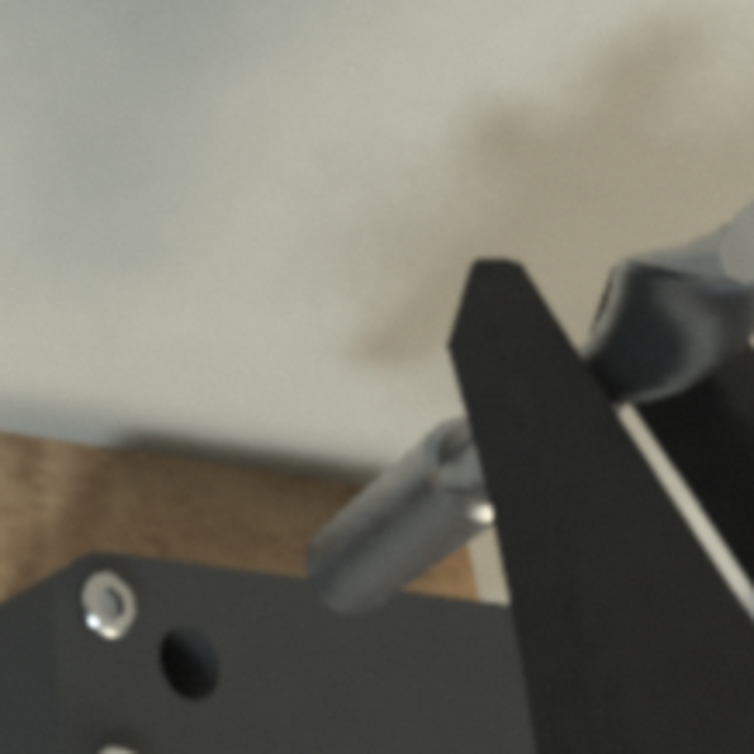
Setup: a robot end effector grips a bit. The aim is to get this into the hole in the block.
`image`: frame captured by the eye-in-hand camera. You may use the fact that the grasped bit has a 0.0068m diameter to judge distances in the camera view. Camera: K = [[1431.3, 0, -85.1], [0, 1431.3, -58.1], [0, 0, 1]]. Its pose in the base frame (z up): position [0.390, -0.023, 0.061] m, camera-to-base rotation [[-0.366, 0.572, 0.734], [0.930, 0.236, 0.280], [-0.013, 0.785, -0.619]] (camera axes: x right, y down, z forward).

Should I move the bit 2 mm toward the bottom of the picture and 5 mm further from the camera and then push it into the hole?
No. Swing the bit's tail end 5.2 degrees toward the bottom of the picture and 16.2 degrees further from the camera, pivoting on its leading end. Then make that move, and push it straight in.
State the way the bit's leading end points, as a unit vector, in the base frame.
[0.96, 0.29, -0.02]
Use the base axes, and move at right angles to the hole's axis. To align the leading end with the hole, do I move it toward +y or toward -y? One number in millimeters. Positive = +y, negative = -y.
5
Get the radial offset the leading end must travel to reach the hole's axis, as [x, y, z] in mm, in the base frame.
[0.0, 5.3, 0.0]
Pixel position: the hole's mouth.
(189, 662)
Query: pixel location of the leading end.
(342, 572)
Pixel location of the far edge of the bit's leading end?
(370, 559)
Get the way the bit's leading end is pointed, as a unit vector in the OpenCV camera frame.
[-0.08, 0.60, 0.80]
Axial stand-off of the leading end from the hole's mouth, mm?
34 mm
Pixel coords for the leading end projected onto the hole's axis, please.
(397, 579)
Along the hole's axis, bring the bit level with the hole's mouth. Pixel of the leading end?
(142, 657)
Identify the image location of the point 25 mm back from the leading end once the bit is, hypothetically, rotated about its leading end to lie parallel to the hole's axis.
(552, 482)
